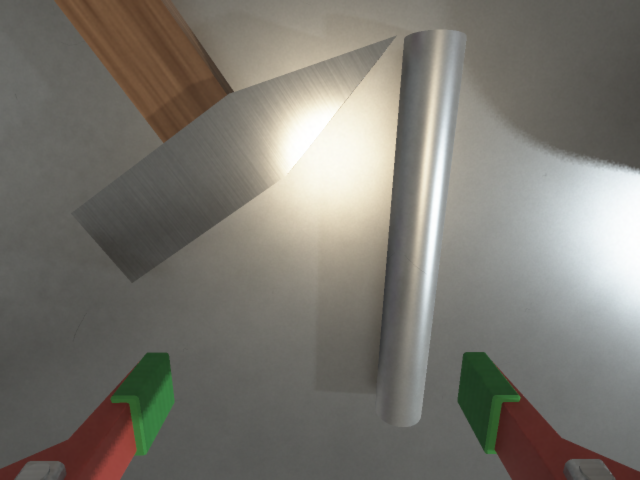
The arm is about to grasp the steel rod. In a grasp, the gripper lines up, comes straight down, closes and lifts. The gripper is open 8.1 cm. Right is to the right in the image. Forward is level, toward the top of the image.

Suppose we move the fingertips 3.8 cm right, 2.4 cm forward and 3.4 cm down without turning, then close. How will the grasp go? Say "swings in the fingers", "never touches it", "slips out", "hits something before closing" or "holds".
never touches it

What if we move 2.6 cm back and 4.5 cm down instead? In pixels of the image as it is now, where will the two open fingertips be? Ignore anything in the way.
[220, 362] and [412, 362]

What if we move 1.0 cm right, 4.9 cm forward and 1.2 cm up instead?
[174, 215] and [548, 216]

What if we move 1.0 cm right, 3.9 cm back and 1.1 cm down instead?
[227, 456] and [464, 455]
